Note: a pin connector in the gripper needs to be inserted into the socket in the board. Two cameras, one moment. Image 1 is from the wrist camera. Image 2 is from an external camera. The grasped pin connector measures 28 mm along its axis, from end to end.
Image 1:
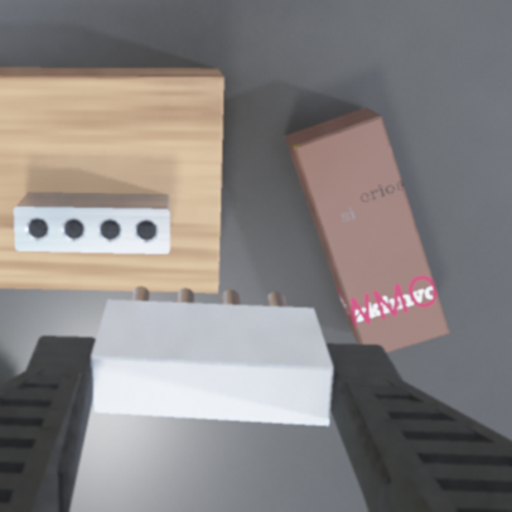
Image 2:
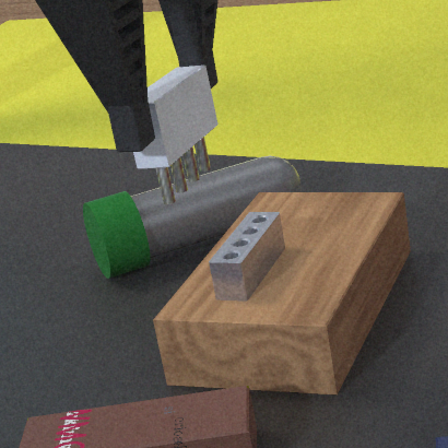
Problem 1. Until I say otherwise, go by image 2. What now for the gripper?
Tilt the pin connector's rear end 3.3° to the near side, pivoting on its leading end. Move the pin connector 13 mm right and 20 mm to the far side. Then guide it straight in.
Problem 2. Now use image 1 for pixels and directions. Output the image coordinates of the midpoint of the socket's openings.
(91, 230)
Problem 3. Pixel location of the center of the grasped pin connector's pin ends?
(208, 296)
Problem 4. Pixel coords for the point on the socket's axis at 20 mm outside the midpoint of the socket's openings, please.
(78, 263)
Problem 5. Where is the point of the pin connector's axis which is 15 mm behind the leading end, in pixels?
(208, 340)
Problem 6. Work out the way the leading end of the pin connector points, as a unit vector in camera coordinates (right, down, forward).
[0.10, -0.25, 0.96]
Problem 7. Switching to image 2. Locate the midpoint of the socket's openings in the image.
(245, 236)
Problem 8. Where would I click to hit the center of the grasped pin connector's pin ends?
(188, 185)
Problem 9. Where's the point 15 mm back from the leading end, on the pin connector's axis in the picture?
(176, 132)
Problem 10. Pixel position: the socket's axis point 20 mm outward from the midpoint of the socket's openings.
(234, 173)
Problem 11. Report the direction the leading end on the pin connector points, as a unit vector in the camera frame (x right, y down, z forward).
[0.17, 0.92, 0.35]
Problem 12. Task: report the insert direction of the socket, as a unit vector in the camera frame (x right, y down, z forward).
[0.13, 0.90, 0.40]
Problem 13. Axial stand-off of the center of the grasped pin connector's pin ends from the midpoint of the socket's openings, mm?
27 mm
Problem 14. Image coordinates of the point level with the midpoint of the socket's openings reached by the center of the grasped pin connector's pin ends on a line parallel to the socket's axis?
(205, 274)
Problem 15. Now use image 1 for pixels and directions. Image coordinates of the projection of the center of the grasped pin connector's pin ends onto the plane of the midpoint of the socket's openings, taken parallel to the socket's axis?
(202, 244)
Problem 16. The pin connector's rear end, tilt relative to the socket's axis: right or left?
Left
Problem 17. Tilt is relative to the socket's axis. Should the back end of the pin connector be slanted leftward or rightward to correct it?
It should be slanted rightward.
